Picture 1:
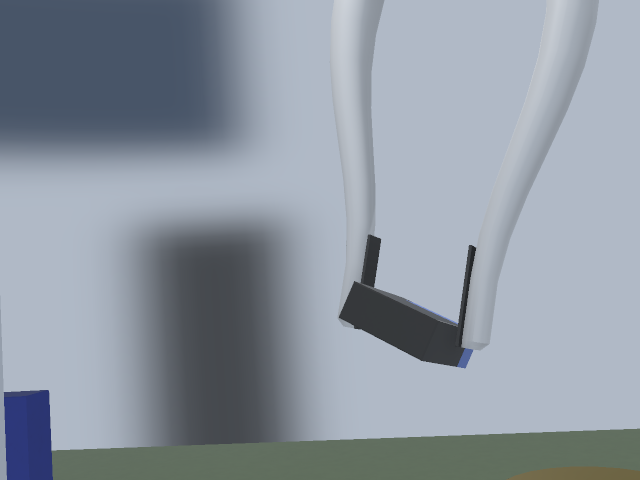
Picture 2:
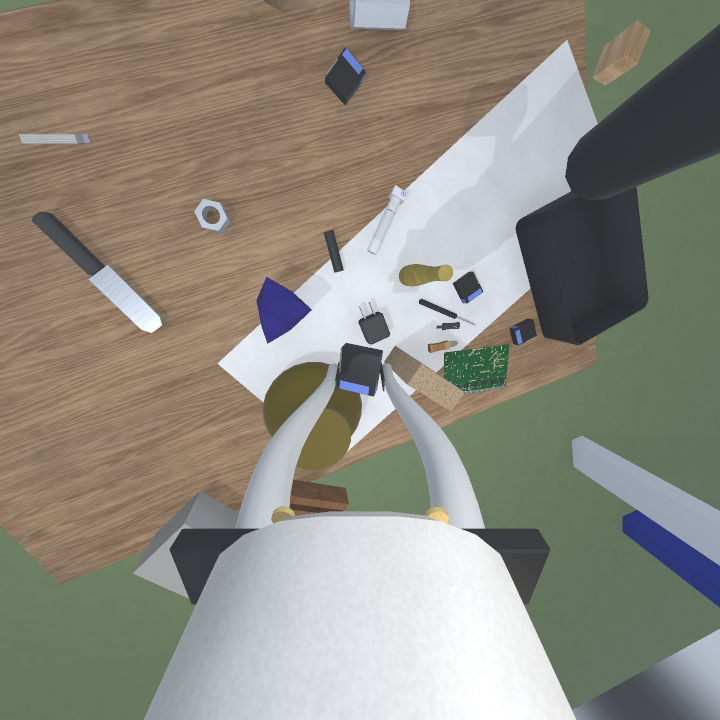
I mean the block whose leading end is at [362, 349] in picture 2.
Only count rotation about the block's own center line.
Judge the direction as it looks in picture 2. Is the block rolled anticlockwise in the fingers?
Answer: no
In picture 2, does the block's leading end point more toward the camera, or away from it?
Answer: toward
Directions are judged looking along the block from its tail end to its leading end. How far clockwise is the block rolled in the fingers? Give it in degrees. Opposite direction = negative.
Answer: -15
